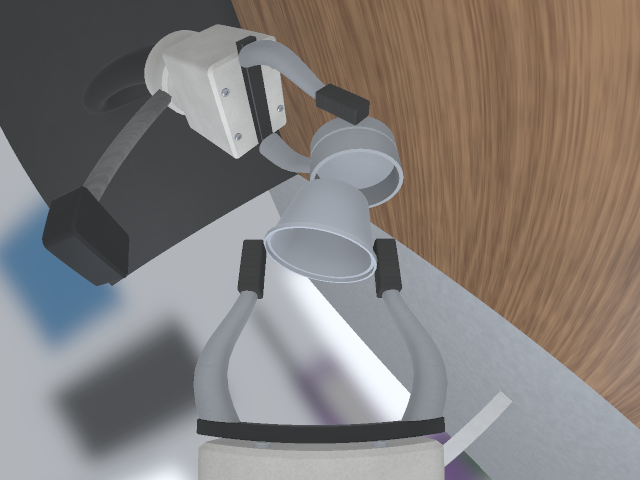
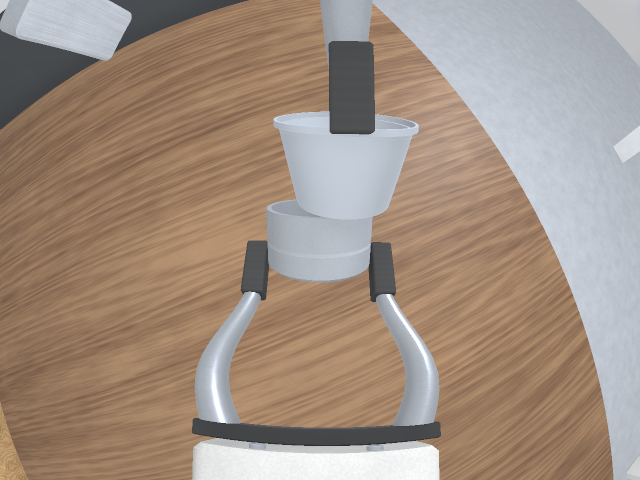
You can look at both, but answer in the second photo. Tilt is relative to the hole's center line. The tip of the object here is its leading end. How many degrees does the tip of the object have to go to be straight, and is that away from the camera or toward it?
13°, toward the camera
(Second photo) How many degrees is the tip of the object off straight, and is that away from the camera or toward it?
13°, away from the camera
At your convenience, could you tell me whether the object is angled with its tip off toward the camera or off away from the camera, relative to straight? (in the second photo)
Away
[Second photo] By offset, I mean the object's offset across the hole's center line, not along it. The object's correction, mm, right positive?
-9 mm
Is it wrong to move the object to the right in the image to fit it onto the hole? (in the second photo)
Yes
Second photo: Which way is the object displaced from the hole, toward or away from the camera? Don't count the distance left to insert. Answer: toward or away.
toward
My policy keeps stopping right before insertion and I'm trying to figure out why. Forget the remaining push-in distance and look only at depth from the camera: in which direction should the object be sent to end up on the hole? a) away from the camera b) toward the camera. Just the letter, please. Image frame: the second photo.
a
